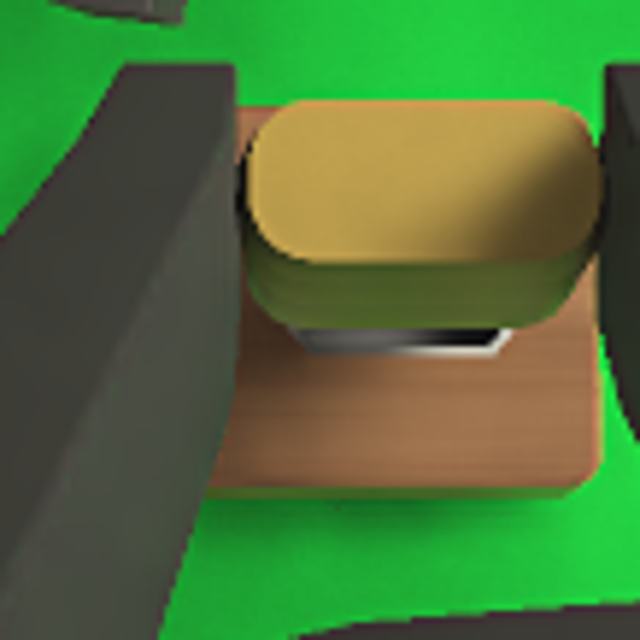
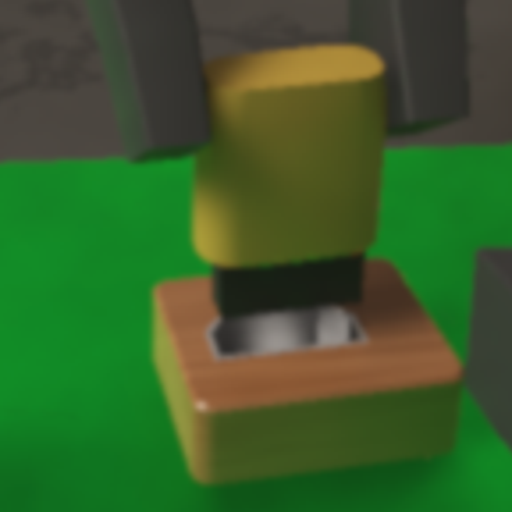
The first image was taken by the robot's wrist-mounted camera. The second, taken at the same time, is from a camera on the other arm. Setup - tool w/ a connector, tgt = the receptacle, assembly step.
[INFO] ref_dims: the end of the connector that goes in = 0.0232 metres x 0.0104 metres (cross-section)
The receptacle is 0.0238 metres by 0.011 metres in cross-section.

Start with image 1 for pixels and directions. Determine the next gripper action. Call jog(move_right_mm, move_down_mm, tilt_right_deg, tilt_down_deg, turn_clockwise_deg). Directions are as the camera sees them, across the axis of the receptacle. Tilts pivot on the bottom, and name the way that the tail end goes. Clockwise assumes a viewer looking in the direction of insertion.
jog(-0.3, 0.1, 0, 0, 0)
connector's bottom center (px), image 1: (406, 273)
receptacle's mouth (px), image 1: (401, 287)
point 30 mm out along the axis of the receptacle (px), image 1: (413, 225)
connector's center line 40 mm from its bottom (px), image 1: (424, 180)
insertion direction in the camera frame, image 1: [0.00, 0.32, 0.95]
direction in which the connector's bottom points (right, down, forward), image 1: [0.00, 0.33, 0.95]
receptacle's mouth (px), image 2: (282, 328)
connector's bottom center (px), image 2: (282, 293)
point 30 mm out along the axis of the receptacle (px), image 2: (289, 169)
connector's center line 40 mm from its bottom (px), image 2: (292, 70)
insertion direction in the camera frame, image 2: [0.04, 0.88, 0.47]
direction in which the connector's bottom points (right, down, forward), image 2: [0.04, 0.88, 0.47]
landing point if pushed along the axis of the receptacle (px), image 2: (280, 329)
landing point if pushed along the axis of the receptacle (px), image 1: (404, 286)
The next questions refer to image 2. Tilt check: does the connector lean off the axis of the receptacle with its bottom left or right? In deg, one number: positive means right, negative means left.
0
